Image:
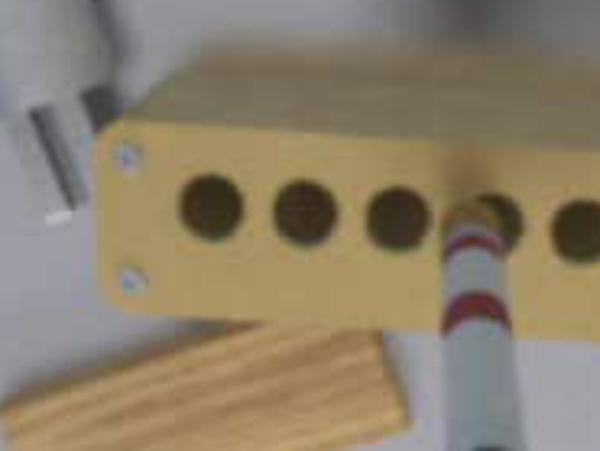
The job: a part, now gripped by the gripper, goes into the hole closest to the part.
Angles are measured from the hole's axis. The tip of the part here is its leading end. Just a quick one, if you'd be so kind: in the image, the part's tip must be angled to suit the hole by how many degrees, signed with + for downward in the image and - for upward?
+5°
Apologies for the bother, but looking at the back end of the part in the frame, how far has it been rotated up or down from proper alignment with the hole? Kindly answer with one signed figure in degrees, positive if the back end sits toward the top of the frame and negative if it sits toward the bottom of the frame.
-5°
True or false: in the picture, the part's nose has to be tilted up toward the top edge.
False
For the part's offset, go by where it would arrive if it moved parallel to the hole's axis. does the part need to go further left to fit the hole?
no
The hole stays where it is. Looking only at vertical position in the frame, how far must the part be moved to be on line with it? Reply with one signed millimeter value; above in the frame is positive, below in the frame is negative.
-2.5 mm
